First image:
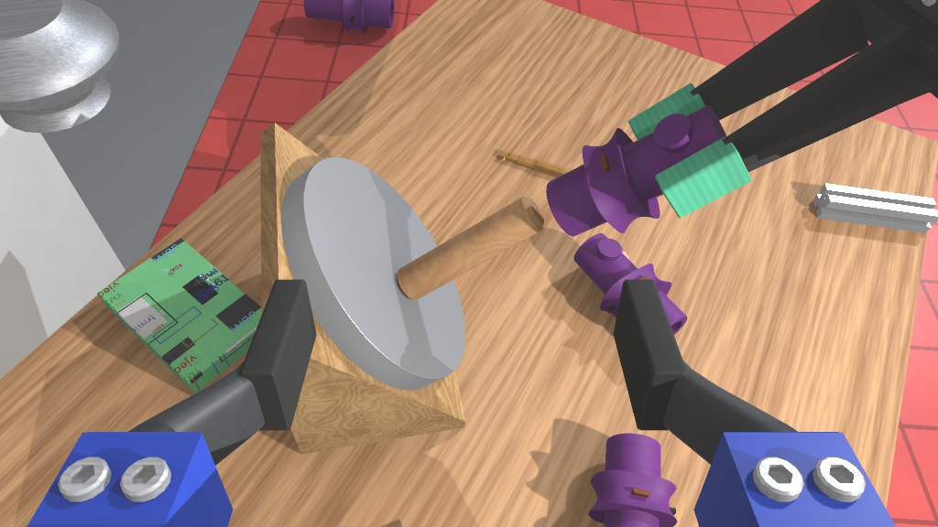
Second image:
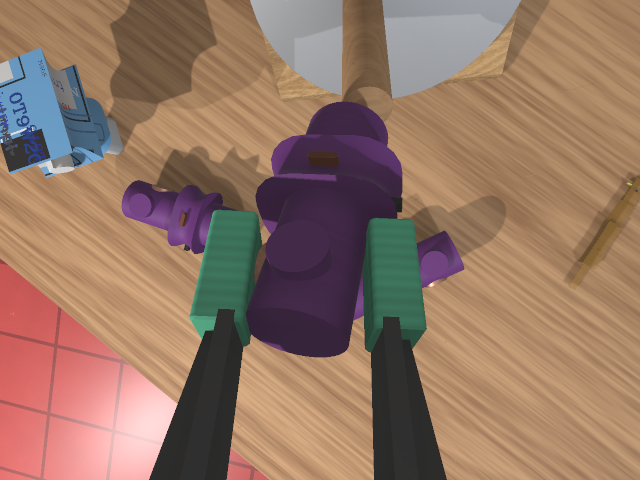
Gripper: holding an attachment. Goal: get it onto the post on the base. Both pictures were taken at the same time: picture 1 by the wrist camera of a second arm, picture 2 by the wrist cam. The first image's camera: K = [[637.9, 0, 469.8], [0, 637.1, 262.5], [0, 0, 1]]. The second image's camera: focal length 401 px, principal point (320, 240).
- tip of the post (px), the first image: (536, 210)
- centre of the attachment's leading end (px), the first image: (562, 208)
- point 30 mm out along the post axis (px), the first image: (605, 171)
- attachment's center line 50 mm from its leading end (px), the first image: (688, 149)
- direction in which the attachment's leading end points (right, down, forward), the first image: [-0.78, 0.36, 0.51]
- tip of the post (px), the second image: (367, 112)
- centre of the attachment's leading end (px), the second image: (347, 136)
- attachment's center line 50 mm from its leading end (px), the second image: (308, 285)
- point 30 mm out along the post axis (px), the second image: (371, 190)
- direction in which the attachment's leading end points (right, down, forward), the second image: [0.21, -0.78, 0.59]
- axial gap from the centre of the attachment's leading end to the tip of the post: 9.9 mm
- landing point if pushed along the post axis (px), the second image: (347, 113)
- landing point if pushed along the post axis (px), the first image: (539, 221)

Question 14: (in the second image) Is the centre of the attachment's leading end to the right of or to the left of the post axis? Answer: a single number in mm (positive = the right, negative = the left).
-5.9

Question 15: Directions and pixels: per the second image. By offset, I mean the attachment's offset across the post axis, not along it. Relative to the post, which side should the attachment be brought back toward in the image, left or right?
Right

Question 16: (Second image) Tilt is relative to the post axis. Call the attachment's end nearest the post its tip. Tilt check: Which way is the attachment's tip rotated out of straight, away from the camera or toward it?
The tip is rotated 5° away from the camera.

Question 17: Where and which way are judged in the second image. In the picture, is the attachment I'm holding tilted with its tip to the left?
No

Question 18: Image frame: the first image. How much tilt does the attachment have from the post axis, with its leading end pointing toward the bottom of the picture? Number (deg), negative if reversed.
-4
